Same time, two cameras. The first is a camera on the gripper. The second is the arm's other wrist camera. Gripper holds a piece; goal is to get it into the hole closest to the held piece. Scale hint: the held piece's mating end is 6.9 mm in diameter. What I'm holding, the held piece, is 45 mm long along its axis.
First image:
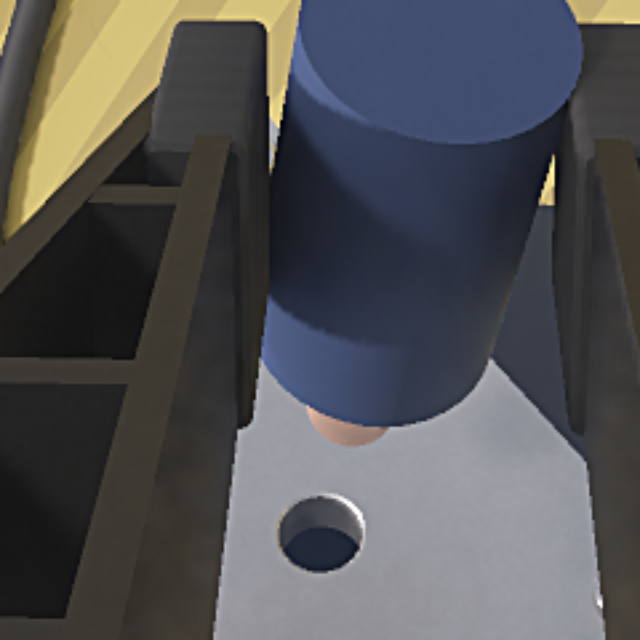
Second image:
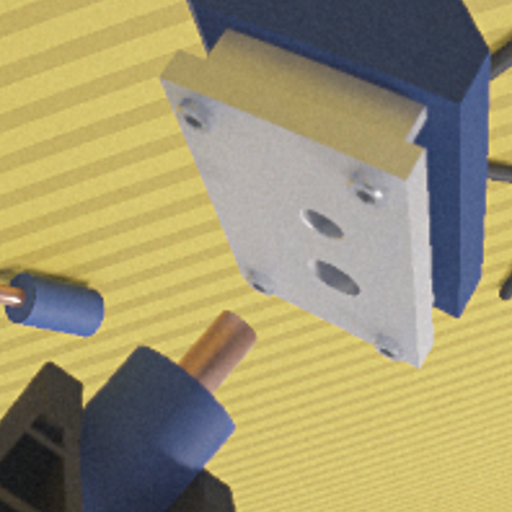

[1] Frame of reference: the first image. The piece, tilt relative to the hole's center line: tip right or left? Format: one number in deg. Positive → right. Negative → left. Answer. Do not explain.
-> -8.4
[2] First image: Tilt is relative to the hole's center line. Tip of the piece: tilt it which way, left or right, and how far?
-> 8.4° to the right
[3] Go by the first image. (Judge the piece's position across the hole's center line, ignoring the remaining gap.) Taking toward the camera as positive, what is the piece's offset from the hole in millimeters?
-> 1 mm
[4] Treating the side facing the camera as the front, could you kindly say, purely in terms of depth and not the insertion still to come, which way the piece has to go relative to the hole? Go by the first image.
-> Toward the back
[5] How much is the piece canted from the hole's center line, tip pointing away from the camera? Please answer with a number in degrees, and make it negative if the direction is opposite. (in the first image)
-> 0.9
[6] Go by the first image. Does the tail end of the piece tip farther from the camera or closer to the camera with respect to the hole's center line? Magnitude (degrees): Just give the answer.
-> Closer, 0.9°
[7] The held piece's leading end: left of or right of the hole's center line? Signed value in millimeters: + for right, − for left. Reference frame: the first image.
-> 3
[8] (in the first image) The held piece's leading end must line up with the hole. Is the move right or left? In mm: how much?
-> Left, 3 mm
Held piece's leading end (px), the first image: [349, 410]
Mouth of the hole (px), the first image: [320, 532]
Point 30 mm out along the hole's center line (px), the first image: [310, 329]
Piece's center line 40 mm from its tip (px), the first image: [428, 83]
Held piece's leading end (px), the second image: [240, 325]
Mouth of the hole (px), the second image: [321, 225]
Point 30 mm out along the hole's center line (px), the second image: [219, 389]
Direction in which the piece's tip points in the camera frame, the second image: [0.67, -0.73, 0.14]
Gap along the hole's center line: 21 mm
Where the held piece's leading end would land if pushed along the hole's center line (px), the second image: [310, 212]
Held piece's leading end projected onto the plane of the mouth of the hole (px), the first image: [353, 544]
